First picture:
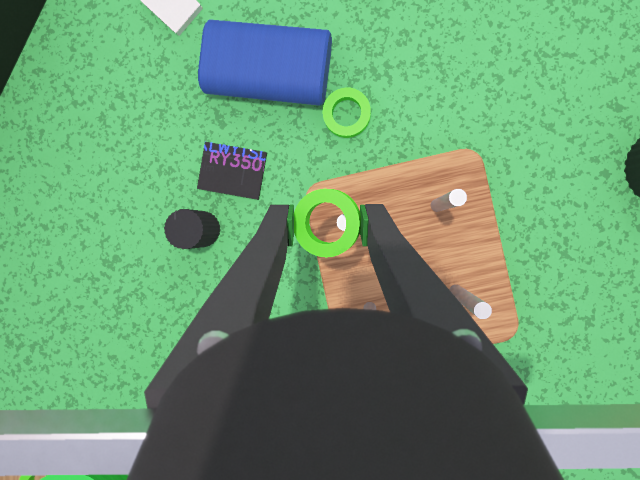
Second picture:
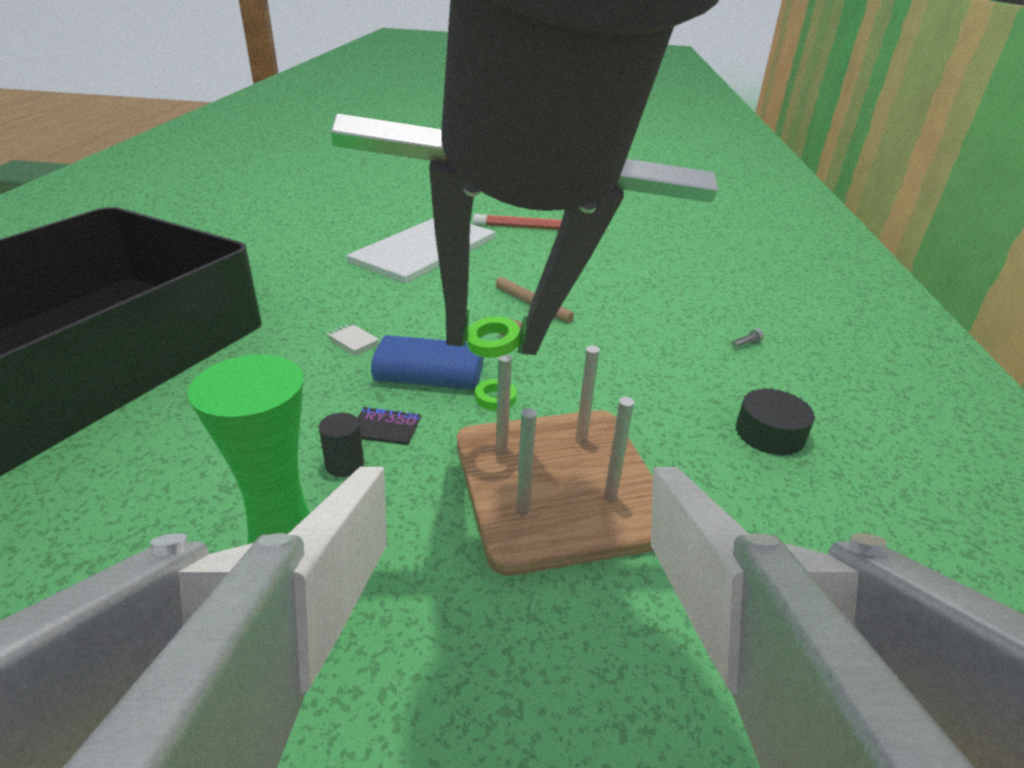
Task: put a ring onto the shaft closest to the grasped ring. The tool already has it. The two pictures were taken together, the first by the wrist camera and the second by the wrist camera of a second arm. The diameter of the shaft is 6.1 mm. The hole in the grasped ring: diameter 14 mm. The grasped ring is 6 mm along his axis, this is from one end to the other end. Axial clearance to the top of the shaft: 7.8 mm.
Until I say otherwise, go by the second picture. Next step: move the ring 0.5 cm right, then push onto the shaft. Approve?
Not yet. Tilt the ring's back end 7° right and 4° to the far side, pivoting on its leading end. Then make that move, and push it straight on.

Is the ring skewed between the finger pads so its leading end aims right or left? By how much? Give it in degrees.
14° right
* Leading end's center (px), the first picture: x=329, y=222
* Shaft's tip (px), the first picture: x=345, y=222
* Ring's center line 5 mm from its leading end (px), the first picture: x=325, y=223
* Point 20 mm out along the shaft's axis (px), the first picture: x=341, y=221
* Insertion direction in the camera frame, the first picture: [0.10, -0.01, 1.00]
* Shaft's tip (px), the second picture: x=505, y=357
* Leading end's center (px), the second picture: x=493, y=342
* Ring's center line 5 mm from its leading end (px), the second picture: x=492, y=332
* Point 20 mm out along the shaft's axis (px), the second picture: x=506, y=317
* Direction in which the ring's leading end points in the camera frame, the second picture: [0.08, 0.77, 0.63]
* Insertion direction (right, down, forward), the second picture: [-0.04, 0.82, 0.57]
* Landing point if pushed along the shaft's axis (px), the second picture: x=493, y=357
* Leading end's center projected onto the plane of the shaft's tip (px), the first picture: x=331, y=222

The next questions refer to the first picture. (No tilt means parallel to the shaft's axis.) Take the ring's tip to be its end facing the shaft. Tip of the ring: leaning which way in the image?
Right

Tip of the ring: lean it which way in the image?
Left

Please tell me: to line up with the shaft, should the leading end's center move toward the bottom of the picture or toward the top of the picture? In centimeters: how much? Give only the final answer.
0.0 cm
